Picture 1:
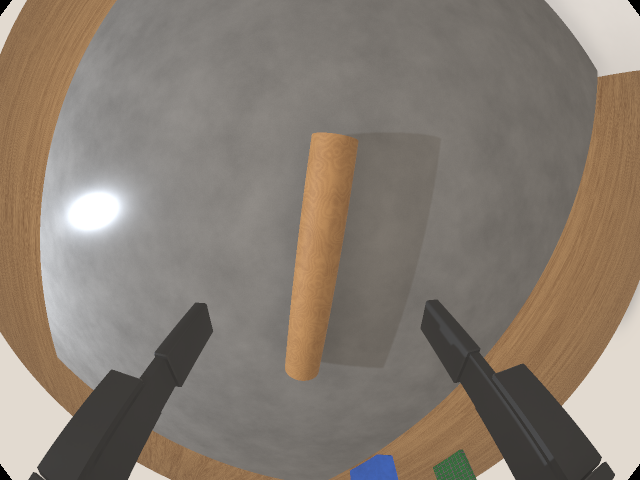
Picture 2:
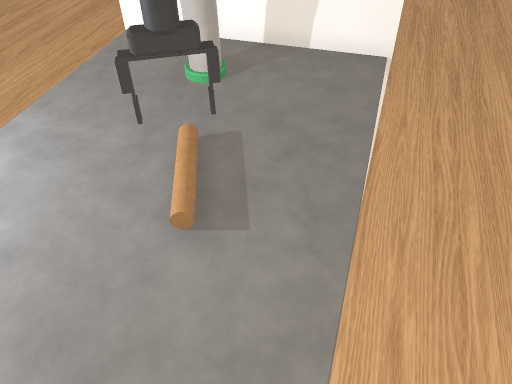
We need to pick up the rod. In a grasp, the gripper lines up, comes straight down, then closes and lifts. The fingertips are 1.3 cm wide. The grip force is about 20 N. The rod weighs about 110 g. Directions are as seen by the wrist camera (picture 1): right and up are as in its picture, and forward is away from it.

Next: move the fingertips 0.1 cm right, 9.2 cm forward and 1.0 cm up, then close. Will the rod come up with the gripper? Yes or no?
Yes

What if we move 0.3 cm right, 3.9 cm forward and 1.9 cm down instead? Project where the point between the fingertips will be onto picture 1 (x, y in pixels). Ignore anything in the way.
(323, 329)

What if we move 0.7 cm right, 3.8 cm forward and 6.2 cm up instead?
(329, 192)

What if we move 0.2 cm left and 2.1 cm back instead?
(311, 340)

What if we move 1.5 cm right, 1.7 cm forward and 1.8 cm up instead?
(347, 274)
